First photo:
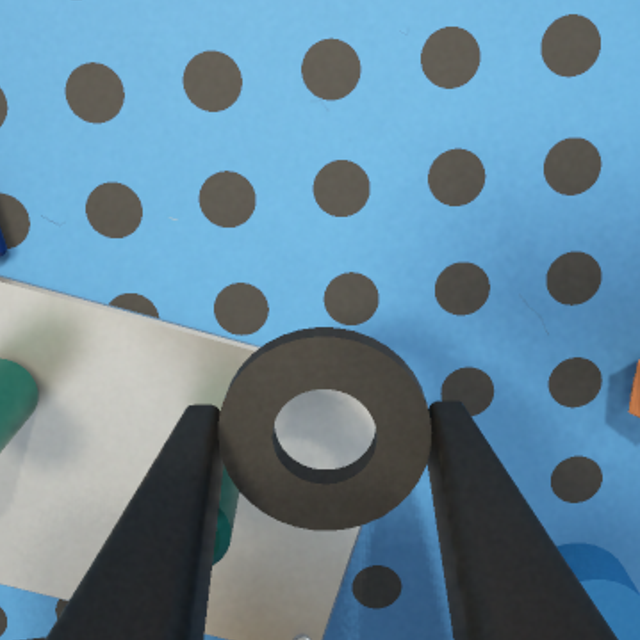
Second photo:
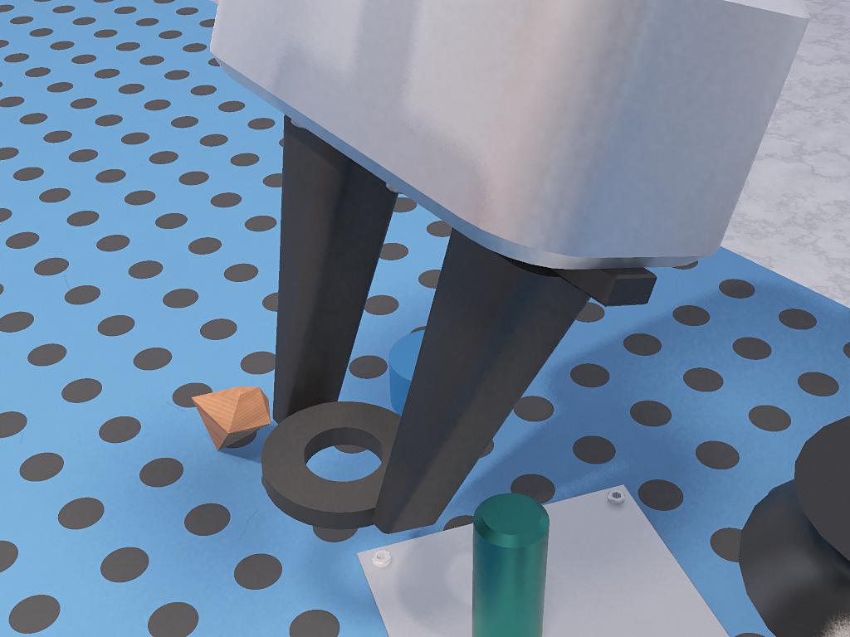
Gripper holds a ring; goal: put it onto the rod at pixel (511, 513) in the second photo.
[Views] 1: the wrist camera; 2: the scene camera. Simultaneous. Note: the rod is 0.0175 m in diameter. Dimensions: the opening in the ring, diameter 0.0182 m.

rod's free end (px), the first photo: (185, 538)
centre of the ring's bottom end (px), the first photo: (325, 424)
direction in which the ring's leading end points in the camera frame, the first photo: [0.03, -0.31, 0.95]
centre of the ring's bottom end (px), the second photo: (344, 471)
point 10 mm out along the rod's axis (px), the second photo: (512, 481)
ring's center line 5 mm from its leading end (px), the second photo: (343, 455)
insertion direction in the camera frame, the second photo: [0.01, 0.82, 0.58]
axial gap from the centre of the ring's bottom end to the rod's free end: 7.5 mm
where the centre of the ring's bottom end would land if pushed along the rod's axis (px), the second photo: (346, 495)
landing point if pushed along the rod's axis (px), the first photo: (324, 408)
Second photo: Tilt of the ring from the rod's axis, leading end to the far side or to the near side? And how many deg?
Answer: far side, 0.5°
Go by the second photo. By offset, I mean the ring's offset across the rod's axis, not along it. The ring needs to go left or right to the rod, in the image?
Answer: Right
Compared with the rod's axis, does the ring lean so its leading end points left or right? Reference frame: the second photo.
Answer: left
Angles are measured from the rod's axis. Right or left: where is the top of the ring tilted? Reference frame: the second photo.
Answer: right
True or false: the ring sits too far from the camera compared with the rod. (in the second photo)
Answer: True
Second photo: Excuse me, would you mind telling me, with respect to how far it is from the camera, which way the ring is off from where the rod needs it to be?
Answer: Too far from the camera
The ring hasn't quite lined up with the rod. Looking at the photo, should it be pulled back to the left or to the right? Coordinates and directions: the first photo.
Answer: It should be pulled back to the left.
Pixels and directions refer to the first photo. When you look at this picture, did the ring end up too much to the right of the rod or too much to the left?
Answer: right
